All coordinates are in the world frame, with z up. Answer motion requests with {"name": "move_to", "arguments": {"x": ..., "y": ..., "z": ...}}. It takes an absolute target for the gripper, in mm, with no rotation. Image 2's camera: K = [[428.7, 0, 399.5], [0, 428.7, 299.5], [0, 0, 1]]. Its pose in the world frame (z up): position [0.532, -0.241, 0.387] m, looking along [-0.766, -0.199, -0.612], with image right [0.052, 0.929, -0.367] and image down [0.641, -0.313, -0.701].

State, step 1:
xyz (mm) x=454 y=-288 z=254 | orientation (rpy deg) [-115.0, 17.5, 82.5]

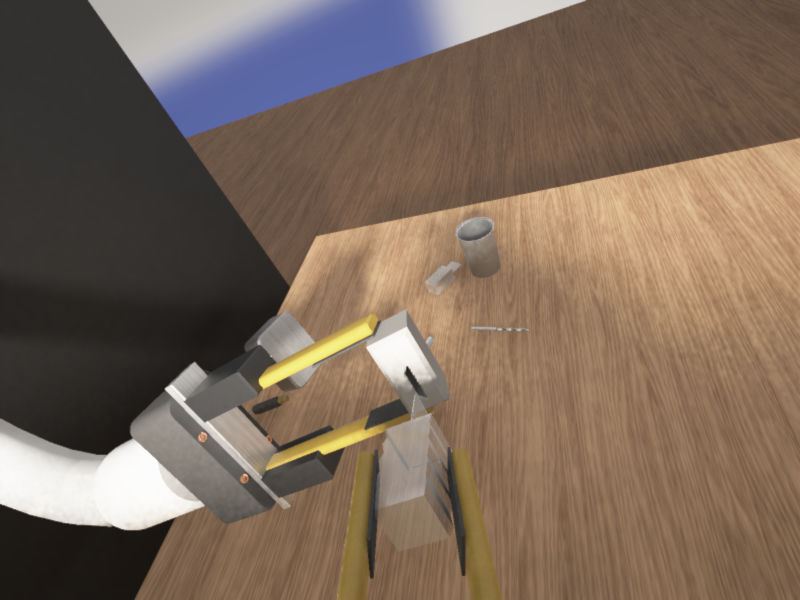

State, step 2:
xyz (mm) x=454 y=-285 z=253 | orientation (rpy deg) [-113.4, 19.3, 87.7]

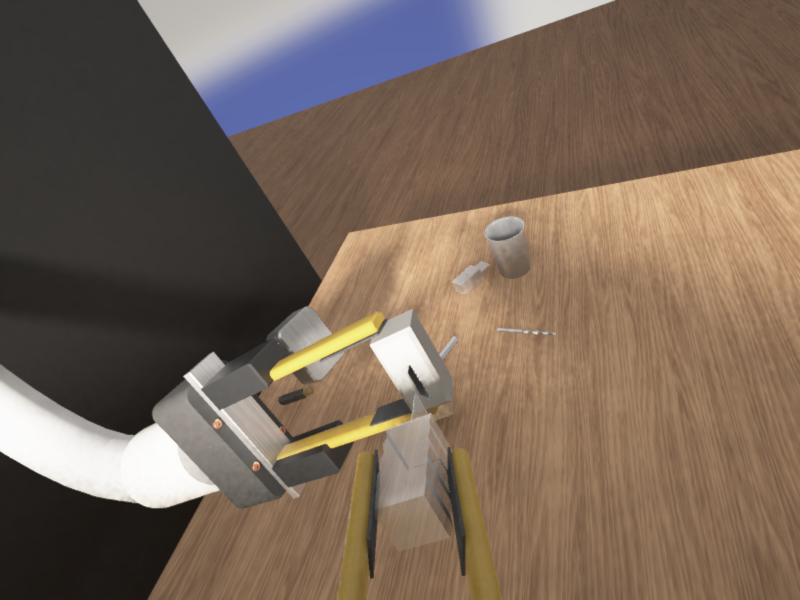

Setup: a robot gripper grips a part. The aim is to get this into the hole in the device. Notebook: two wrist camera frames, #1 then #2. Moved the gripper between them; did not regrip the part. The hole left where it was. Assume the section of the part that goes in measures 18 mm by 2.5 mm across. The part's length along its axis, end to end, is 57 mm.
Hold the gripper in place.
{"name": "move_to", "arguments": {"x": 454, "y": -285, "z": 253}}
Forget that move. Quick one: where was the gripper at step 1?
x=454 y=-288 z=254
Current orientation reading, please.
[-113.4, 19.3, 87.7]
